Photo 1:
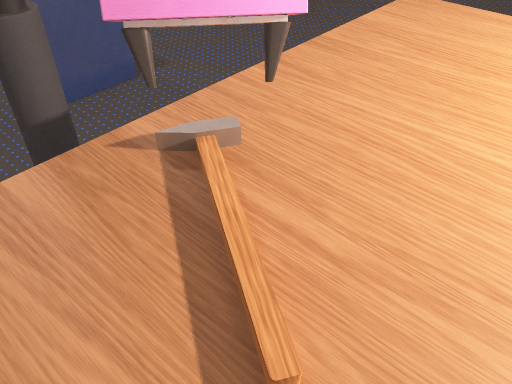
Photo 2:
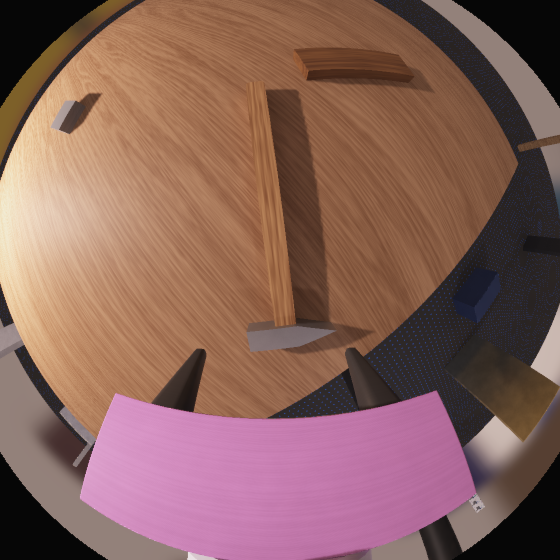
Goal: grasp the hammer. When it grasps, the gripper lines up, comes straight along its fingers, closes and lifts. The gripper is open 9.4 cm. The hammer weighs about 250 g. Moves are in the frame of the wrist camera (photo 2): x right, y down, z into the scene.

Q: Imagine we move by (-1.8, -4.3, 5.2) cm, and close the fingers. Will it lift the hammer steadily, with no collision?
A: No

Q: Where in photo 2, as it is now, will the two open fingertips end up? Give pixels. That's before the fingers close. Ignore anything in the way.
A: (205, 285) and (309, 285)

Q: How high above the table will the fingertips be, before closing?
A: 0.8 cm

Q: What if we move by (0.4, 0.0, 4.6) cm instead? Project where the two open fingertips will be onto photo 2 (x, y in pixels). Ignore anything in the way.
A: (228, 335) and (334, 333)

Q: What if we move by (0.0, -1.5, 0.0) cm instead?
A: (204, 330) and (346, 330)

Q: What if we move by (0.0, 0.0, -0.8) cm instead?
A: (201, 356) and (349, 355)

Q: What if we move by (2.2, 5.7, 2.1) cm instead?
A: (246, 406) and (355, 400)

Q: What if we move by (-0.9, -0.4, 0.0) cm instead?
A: (193, 345) and (333, 346)

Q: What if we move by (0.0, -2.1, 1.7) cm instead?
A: (212, 318) and (339, 317)
